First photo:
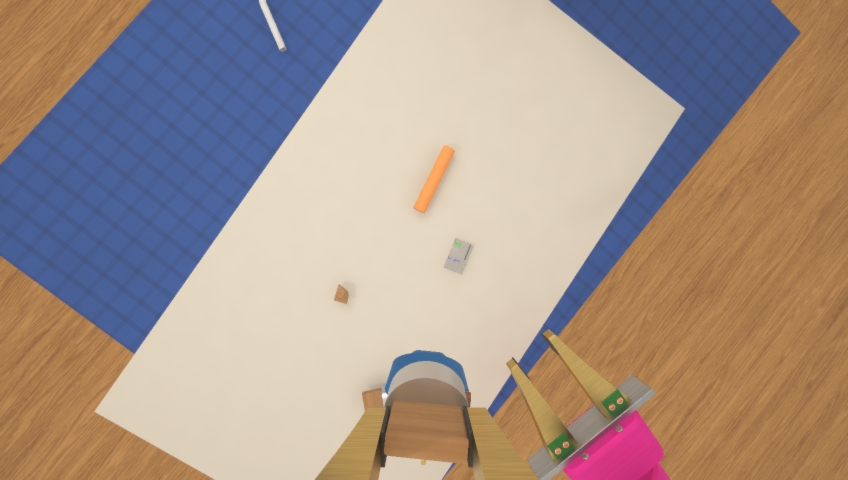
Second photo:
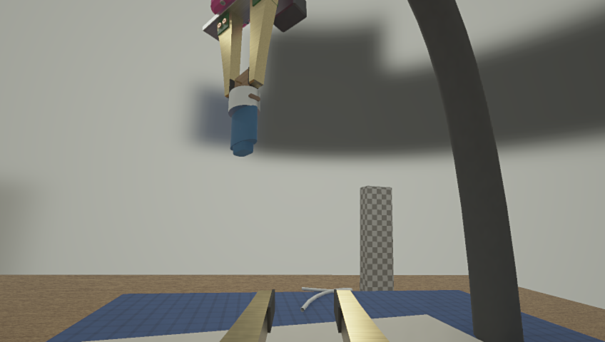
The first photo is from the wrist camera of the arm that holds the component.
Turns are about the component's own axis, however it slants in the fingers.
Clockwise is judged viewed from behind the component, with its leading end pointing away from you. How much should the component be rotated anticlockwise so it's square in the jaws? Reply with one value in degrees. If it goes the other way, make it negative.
6
